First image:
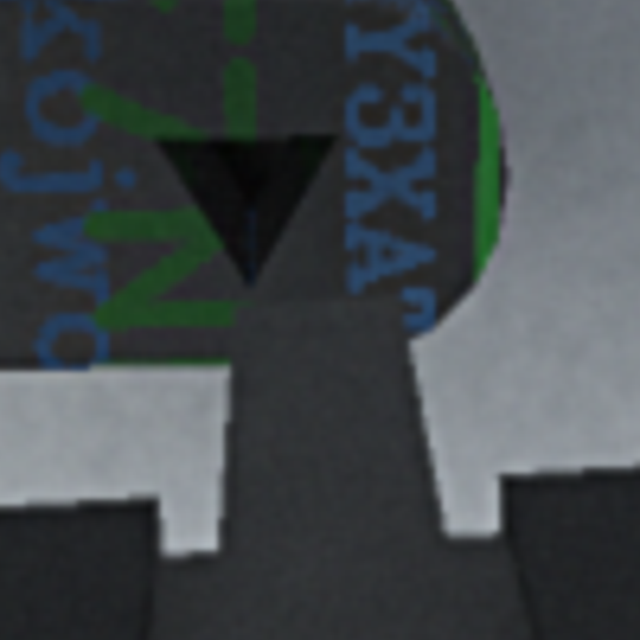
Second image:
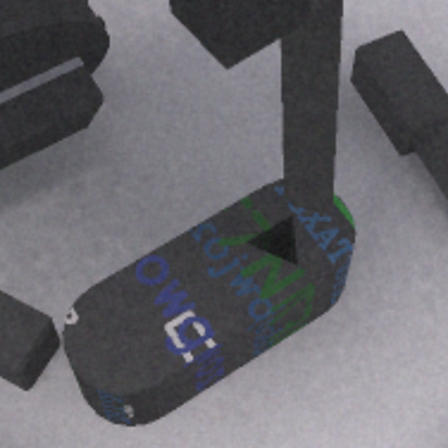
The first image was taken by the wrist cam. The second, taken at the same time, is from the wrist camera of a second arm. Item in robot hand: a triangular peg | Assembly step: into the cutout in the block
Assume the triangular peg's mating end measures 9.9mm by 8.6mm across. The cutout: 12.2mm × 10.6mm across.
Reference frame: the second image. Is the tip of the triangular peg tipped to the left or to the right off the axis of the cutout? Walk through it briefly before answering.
Tip at (313, 198)
50 mm back along its center line: (317, 20)
If it were straight, that would be at (336, 39)
The difference has a component of 20.9 px to the left
At about 6.59 px/mm, that's 20.9 / 6.59 = 3.2 mm
Its rear end leans asin(3.2 / 50) = 4° that way, so its tip points to the right
Answer: Right

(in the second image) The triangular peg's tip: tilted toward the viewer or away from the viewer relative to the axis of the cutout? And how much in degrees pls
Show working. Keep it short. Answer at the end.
If it were straight, the triangular peg would be seen about 29° from end-on
It's seen about 33° from end-on
Its rear end leans 33 - 29 = 4° away from the viewer, so its tip points toward the viewer
Answer: 4° toward

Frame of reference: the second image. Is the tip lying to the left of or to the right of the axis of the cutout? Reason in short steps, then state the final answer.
Tip at (313, 198), cutout at (278, 240)
Gap along the axis ≈ 20.5 mm
Pushed straight in, it lands at (306, 245)
Its miss has a component of 28.5 px to the right
Scale that way ≈ 4.74 px/mm
Offset = 28.5 / 4.74 = 6.0 mm
Answer: Right

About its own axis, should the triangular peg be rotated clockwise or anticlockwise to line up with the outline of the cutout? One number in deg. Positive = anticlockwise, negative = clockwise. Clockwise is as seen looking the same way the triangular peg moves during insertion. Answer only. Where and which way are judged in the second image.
-2

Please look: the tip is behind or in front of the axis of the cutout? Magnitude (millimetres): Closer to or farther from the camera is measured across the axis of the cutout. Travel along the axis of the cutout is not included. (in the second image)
0.4 mm in front
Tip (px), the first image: (320, 346)
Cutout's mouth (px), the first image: (248, 188)
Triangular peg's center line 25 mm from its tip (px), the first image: (326, 456)
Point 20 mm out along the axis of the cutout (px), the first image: (246, 277)
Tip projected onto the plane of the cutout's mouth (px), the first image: (313, 248)
